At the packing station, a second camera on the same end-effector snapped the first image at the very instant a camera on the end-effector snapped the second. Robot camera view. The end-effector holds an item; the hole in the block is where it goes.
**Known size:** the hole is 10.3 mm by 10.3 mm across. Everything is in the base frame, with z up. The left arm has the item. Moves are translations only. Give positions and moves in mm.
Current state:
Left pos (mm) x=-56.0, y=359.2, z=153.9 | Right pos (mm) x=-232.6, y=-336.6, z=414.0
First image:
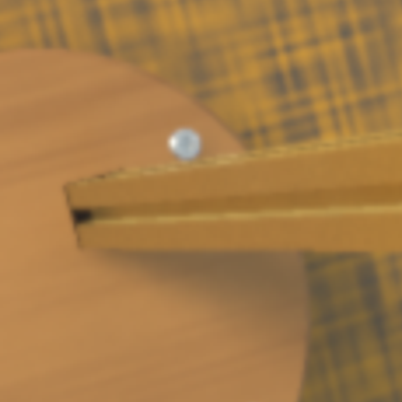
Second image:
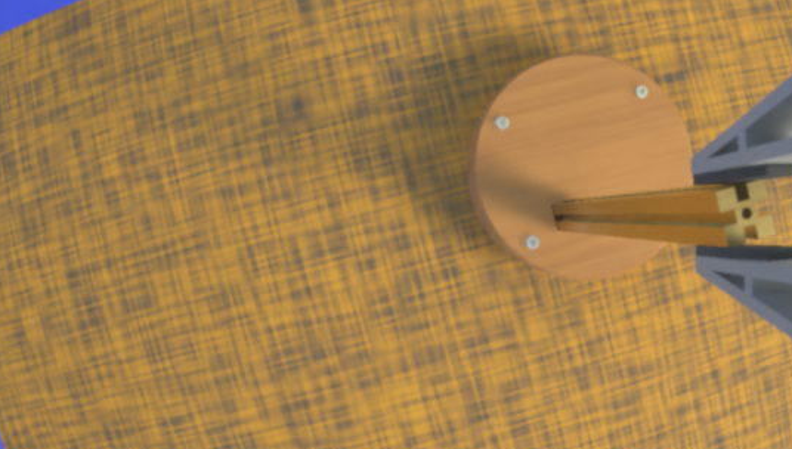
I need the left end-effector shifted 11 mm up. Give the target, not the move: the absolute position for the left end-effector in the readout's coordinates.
x=-56.0, y=359.2, z=164.9
